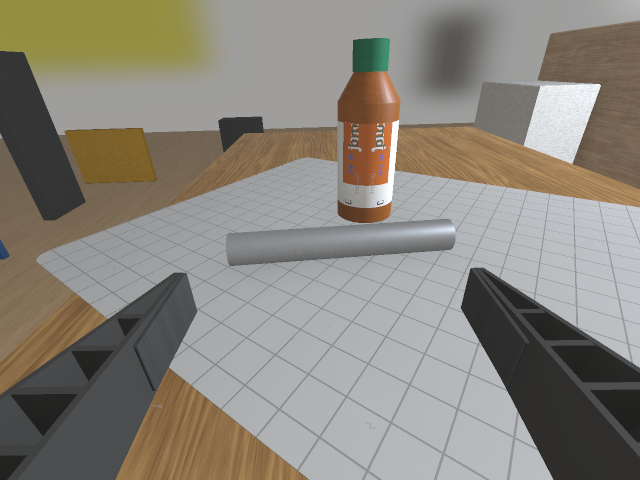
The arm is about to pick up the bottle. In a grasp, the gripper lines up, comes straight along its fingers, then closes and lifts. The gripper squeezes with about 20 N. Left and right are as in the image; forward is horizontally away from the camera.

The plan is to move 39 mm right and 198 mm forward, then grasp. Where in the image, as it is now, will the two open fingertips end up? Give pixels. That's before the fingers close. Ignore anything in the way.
[316, 150] and [418, 148]

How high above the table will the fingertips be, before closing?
61 mm

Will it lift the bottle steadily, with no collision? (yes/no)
yes

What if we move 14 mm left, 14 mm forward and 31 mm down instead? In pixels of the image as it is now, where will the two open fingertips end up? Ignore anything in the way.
[187, 329] and [401, 326]

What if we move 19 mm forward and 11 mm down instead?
[215, 284] and [439, 281]

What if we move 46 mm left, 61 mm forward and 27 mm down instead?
[160, 263] and [324, 260]

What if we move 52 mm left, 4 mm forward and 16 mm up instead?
[26, 248] and [305, 243]

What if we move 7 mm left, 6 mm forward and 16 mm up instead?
[168, 241] and [446, 236]

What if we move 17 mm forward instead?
[208, 265] and [446, 261]

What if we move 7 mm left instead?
[172, 292] and [444, 288]
